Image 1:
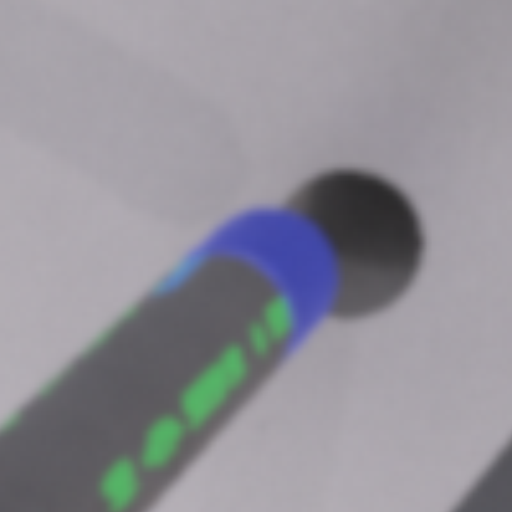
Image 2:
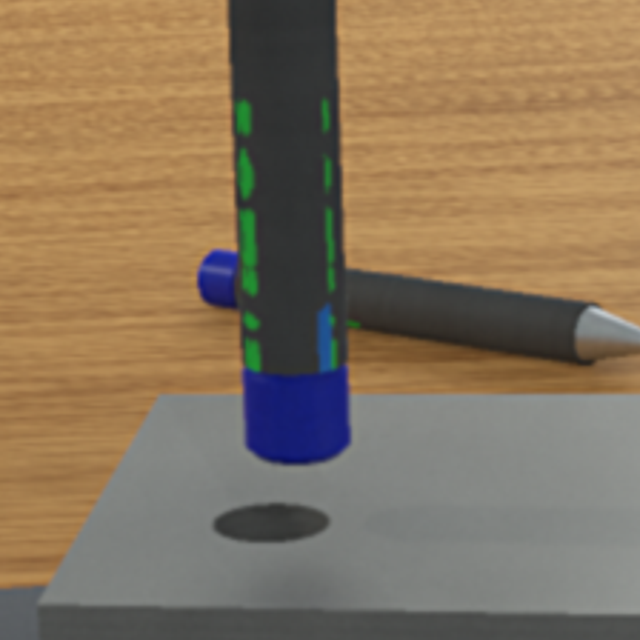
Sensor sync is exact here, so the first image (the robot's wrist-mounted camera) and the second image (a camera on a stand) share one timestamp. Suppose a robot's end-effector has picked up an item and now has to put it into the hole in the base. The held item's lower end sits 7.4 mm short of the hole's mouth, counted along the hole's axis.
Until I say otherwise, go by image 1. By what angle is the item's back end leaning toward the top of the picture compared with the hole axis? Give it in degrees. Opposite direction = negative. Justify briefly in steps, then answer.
Leading end at [271, 272]
30 mm back along its center line: [90, 455]
If it were straight, that would be at [92, 460]
The difference has a component of 4.0 px toward the top of the picture
At about 12.81 px/mm, that's 4.0 / 12.81 = 0.3 mm
Its back end leans asin(0.3 / 30) = 1° that way, so its leading end points toward the bottom of the picture
Answer: 1
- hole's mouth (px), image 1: [344, 246]
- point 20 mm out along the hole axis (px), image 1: [243, 358]
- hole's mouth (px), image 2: [271, 522]
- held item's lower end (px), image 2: [298, 451]
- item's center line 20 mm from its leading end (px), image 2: [291, 261]
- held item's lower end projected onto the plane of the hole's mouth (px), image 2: [301, 521]
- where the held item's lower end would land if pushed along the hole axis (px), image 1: [307, 235]
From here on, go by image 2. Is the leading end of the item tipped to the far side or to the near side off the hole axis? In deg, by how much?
1° to the far side
